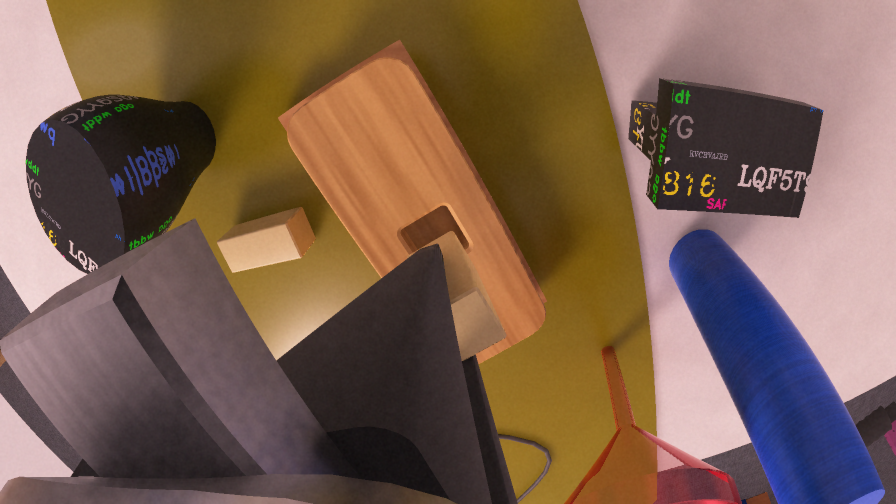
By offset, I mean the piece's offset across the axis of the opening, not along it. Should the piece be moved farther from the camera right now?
No
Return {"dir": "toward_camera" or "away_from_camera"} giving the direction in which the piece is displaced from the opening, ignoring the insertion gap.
{"dir": "away_from_camera"}
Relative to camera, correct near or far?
Near
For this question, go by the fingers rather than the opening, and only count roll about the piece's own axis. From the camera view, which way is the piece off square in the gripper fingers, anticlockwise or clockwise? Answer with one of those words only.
anticlockwise
